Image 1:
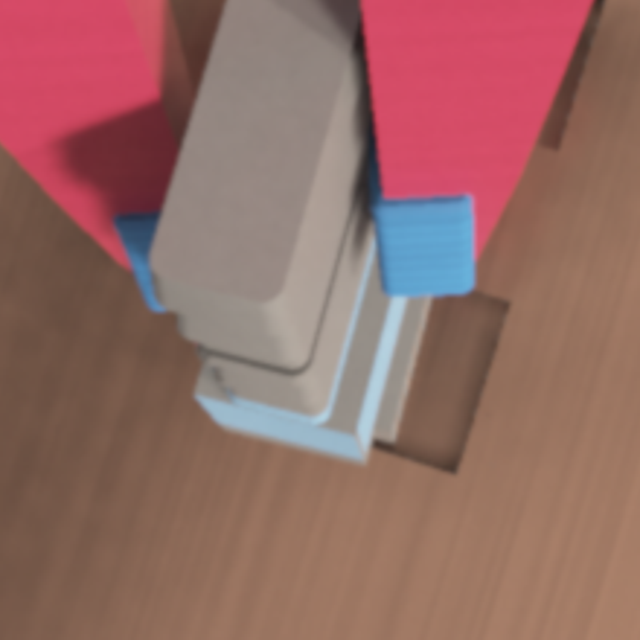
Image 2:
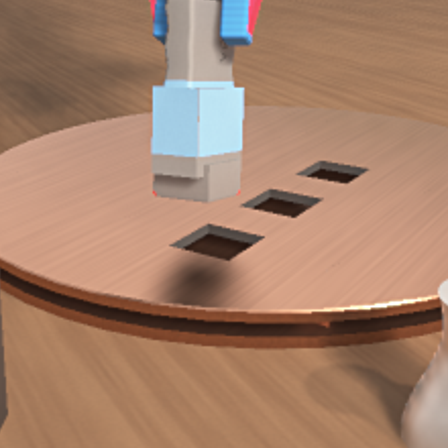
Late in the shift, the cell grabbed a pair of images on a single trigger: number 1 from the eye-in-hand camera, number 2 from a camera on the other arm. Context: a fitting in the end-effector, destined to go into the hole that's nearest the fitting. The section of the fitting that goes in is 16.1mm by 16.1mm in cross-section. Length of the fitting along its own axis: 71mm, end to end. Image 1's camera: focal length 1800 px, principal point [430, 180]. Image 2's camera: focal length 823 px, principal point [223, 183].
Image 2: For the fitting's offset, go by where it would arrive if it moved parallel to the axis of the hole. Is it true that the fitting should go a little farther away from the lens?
No
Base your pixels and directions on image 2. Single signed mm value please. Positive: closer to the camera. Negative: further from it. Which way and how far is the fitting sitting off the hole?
-3.9
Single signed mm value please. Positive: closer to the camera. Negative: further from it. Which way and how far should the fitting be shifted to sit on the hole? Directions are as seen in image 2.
3.9
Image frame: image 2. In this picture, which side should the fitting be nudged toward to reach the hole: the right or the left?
It should be nudged toward the right.
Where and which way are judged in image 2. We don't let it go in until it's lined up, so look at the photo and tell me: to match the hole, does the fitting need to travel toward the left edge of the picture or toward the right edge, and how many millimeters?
Toward the right edge, 5.1 mm
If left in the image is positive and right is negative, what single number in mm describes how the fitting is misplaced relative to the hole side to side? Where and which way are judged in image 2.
+5.1 mm
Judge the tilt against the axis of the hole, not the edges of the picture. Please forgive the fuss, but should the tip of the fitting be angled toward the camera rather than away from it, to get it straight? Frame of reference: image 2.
No
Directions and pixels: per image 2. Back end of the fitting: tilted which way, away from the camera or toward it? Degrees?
Away from the camera, 11°
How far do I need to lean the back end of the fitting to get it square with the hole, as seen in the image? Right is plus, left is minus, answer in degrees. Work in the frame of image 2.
-2°
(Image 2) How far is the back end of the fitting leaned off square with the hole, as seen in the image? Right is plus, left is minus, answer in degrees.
2°
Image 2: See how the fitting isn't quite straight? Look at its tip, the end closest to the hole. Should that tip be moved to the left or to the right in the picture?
Right
